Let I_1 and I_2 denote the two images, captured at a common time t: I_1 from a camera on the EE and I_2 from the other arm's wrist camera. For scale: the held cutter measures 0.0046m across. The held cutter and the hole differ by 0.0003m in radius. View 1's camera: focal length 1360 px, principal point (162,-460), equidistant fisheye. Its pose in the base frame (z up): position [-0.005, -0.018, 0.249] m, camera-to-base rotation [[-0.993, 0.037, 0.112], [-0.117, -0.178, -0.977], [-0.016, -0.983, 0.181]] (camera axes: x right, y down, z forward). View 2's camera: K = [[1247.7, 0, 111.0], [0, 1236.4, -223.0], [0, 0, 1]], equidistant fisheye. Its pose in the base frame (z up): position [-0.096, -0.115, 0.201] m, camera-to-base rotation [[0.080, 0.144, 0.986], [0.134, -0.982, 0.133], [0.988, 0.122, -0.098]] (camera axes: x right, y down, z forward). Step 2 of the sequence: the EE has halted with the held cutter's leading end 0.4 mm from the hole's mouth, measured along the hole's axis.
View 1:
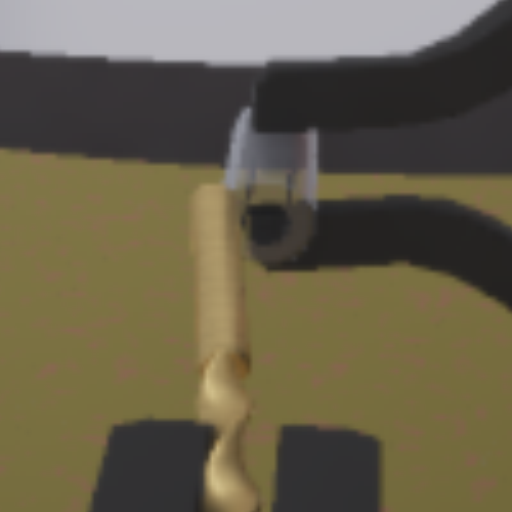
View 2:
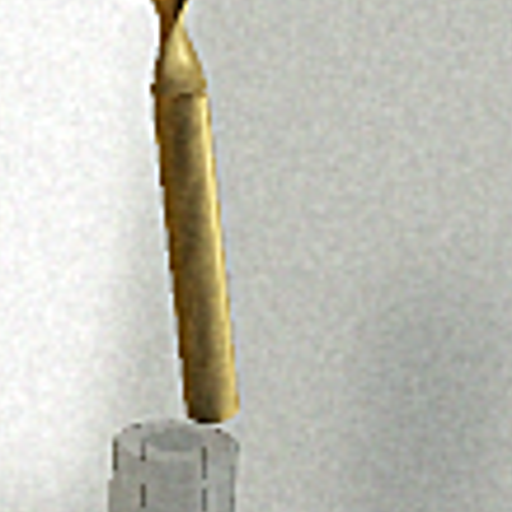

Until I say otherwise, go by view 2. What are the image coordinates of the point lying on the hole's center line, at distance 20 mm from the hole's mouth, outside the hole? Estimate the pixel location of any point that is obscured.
(186,207)

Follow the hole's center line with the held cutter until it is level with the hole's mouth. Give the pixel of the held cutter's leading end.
(212,419)

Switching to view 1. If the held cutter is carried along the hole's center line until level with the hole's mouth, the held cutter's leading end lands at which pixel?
(214,198)

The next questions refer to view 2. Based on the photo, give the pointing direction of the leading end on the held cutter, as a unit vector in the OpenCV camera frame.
[0.11, 0.99, -0.05]

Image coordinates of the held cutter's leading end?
(213,414)

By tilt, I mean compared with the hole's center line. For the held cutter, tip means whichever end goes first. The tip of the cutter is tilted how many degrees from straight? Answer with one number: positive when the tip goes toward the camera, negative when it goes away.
-6°

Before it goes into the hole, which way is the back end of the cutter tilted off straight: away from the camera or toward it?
The back end is tilted 6° toward the camera.

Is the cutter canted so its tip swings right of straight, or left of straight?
Right

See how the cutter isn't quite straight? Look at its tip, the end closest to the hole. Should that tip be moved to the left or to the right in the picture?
Left

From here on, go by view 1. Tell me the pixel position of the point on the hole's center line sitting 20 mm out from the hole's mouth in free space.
(255,311)

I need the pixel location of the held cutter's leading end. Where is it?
(214,199)

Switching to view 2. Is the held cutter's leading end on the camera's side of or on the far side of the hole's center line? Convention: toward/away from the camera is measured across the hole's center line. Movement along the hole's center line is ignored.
far side

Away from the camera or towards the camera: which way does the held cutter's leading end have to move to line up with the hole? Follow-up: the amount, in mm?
5.2 mm towards

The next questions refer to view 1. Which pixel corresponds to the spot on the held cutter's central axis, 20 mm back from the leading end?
(220,309)

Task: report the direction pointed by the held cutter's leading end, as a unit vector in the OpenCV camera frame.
[0.01, -0.05, 1.00]

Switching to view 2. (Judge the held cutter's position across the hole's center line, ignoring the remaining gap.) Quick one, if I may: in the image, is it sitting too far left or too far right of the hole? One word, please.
right

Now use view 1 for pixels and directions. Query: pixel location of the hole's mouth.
(265,223)

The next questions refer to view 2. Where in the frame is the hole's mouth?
(175,440)

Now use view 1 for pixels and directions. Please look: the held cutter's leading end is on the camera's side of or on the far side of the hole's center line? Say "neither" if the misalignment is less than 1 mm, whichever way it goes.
camera's side

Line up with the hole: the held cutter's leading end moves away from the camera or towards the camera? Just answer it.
away
